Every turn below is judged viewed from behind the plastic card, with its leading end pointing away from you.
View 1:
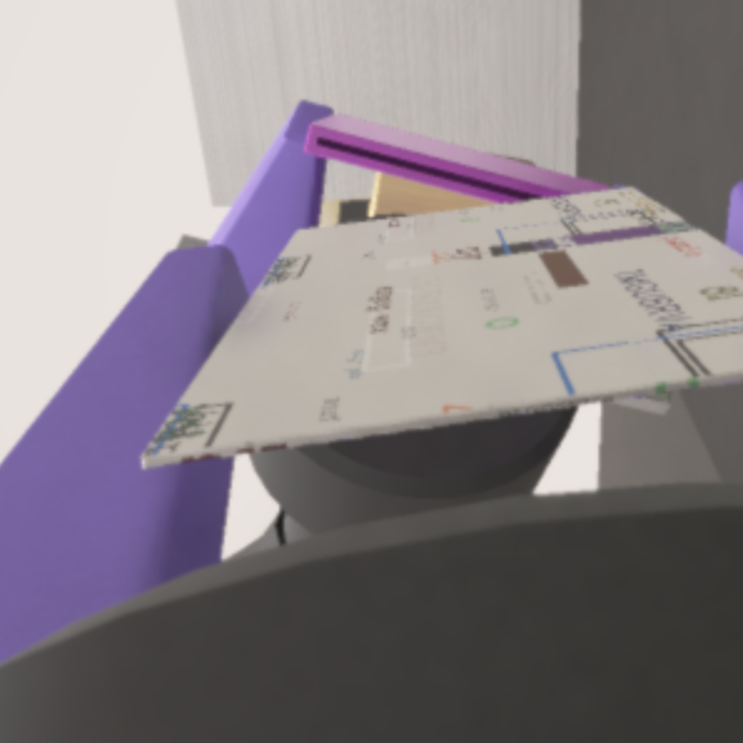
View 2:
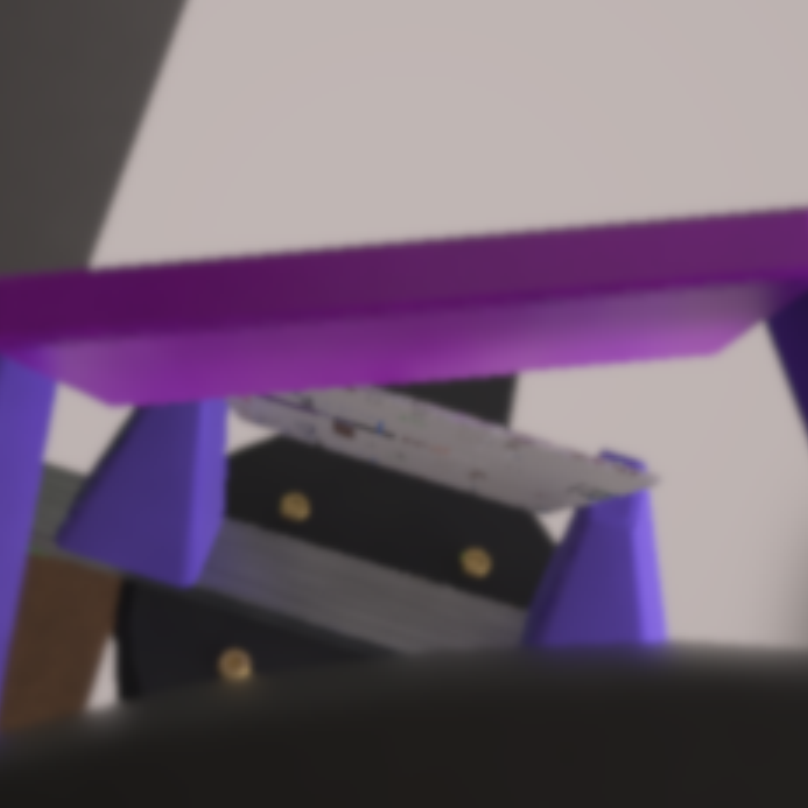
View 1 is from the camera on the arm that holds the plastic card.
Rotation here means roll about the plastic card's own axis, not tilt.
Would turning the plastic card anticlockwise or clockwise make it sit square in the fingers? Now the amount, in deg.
0 degrees
